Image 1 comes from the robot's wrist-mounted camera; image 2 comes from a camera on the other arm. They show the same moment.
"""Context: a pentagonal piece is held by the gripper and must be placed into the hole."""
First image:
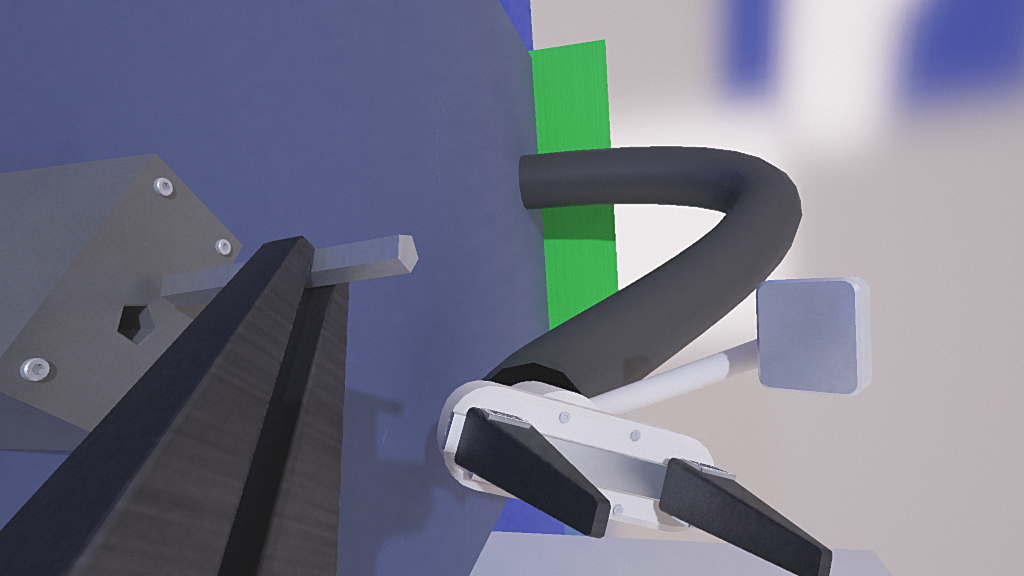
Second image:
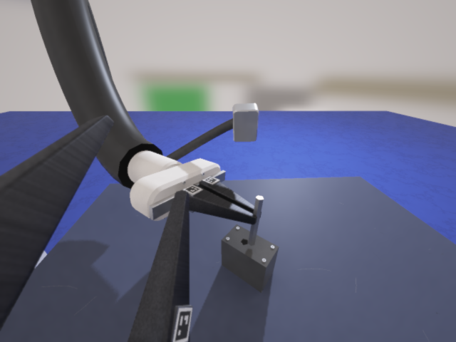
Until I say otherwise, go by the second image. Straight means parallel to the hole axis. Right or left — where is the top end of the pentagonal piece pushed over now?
It is pushed over to the right.

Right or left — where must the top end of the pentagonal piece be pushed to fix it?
It must be pushed to the left.

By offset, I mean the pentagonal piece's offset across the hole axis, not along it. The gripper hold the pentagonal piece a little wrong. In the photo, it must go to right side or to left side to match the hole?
Left side

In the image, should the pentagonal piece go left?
Yes

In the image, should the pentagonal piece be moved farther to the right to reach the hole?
No

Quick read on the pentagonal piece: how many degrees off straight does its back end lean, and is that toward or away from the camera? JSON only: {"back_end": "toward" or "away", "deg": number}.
{"back_end": "away", "deg": 6}

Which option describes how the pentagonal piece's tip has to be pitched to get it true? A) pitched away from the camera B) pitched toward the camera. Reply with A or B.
A

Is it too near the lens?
Yes

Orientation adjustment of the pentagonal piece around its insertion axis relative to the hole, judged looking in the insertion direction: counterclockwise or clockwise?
clockwise

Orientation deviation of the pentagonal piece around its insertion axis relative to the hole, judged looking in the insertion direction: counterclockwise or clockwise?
counterclockwise
